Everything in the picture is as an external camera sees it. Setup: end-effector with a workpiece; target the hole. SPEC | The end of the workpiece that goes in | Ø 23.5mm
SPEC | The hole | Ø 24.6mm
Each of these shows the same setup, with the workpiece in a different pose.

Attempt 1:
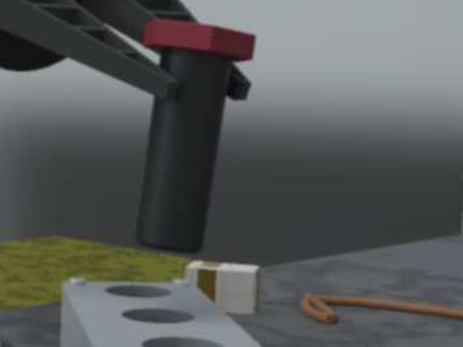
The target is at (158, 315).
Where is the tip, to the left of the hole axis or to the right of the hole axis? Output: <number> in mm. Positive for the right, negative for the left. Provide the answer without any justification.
2
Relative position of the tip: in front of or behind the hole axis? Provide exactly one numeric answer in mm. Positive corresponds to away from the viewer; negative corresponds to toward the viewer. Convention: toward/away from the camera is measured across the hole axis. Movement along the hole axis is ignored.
1
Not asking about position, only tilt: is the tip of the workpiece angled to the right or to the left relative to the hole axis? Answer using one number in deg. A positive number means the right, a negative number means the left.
-7
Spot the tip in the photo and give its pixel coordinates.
(167, 248)
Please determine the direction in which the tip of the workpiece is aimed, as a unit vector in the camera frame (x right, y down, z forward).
[-0.15, 0.99, 0.03]

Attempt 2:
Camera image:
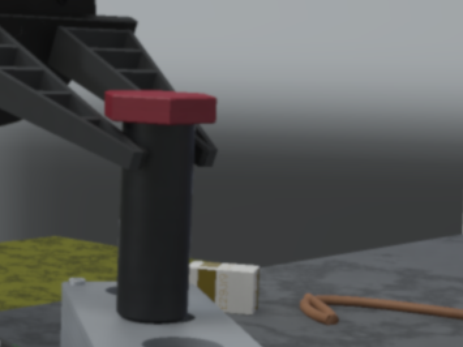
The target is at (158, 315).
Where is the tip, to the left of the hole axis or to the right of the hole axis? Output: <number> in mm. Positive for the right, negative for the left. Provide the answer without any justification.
-2
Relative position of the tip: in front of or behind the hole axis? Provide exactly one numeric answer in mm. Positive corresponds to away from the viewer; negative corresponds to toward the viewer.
-5
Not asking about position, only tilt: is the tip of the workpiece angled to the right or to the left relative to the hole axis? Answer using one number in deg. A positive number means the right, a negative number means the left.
0
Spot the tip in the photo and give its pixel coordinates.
(151, 316)
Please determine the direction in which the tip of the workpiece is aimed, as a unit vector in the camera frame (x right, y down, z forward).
[-0.03, 0.99, 0.12]

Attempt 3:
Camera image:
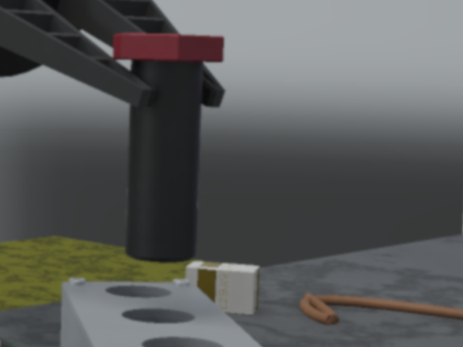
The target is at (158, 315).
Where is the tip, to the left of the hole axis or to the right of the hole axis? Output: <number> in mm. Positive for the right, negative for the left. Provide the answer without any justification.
0
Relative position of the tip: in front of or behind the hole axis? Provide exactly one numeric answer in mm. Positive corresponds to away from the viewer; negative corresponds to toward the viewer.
0
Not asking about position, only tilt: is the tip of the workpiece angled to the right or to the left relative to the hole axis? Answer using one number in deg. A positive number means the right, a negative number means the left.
0
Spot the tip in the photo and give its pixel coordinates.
(160, 257)
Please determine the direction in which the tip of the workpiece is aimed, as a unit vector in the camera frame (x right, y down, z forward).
[-0.03, 1.00, 0.08]

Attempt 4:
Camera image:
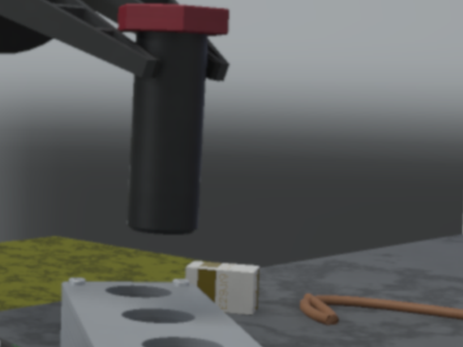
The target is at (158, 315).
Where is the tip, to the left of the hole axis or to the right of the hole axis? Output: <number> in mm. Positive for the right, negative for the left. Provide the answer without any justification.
0
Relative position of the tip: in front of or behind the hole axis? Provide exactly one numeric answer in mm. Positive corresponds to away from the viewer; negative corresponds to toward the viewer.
0
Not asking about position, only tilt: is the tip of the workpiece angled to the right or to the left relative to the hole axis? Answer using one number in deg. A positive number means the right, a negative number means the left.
-1
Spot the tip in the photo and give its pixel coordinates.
(162, 230)
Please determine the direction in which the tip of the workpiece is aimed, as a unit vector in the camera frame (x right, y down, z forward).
[-0.04, 1.00, 0.07]

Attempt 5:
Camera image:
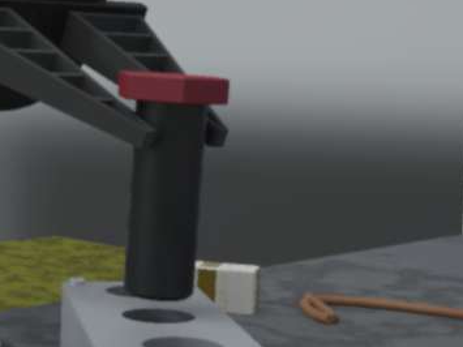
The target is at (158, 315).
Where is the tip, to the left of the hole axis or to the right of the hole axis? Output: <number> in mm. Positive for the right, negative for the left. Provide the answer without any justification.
0
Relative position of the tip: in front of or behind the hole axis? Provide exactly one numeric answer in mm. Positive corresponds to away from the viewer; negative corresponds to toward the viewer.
2
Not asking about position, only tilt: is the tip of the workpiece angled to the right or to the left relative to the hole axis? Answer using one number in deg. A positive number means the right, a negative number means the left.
-2
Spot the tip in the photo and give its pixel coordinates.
(157, 294)
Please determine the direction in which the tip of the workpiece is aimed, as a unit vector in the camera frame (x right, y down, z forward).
[-0.06, 0.99, 0.10]

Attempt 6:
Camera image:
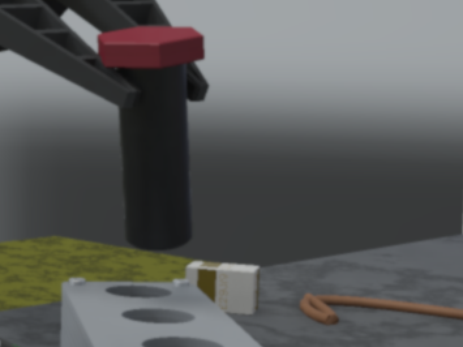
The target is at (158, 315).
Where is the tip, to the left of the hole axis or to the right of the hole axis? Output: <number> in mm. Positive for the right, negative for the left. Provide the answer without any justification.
-1
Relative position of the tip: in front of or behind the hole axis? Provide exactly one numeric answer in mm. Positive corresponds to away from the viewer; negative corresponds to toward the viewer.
25
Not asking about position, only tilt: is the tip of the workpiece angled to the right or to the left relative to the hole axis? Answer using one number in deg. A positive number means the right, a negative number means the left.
4
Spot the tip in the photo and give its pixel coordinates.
(159, 241)
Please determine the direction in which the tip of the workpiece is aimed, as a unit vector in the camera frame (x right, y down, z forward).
[0.07, 0.96, 0.25]
